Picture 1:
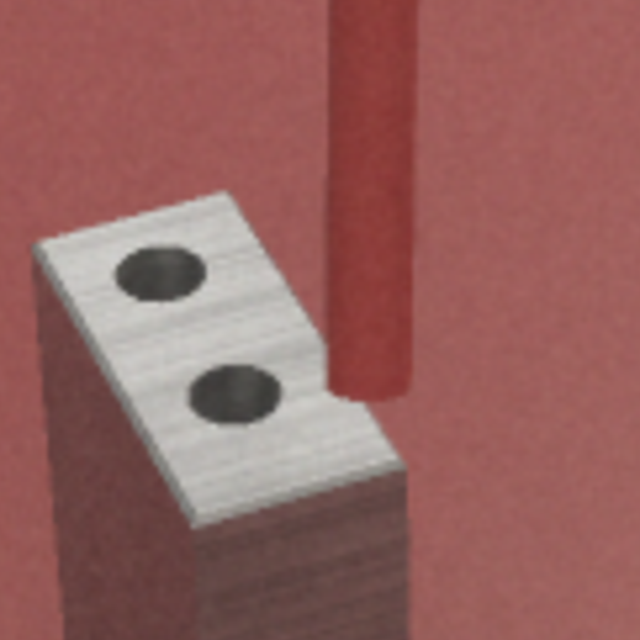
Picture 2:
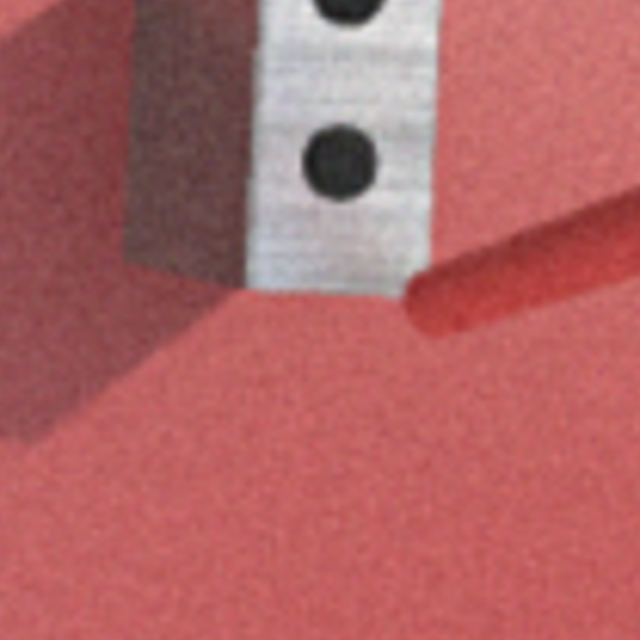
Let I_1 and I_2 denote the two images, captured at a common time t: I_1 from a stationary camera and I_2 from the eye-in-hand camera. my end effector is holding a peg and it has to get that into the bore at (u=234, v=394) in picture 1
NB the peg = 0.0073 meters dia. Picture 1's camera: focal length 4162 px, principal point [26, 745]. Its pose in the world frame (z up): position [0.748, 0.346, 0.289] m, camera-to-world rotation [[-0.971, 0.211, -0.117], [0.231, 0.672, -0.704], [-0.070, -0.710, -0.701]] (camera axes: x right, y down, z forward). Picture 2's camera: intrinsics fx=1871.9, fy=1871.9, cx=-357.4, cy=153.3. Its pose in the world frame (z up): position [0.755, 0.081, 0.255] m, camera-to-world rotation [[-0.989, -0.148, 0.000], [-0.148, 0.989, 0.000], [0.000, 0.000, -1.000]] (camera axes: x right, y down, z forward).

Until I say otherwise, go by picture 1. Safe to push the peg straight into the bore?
No. Tilt the peg's rear end 2° left and 18° towards the camera, pivoting on its tip. Shift the peg 11.5 mm left and 10.7 mm away from the camera. Then slide it straight in.
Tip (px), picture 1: [367, 386]
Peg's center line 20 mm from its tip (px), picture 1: [371, 159]
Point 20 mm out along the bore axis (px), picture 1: [226, 213]
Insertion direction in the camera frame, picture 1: [0.07, 0.71, 0.70]
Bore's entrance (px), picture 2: [340, 162]
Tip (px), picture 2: [435, 303]
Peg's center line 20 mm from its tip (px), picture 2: [555, 260]
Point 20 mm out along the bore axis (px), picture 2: [416, 164]
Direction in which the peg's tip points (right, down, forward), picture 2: [-0.16, 0.27, 0.95]
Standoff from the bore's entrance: 9.4 mm
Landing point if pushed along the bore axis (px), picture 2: [398, 296]
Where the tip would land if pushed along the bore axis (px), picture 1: [369, 470]
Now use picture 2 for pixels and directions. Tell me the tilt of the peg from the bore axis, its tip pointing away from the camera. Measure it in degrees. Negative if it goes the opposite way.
-8
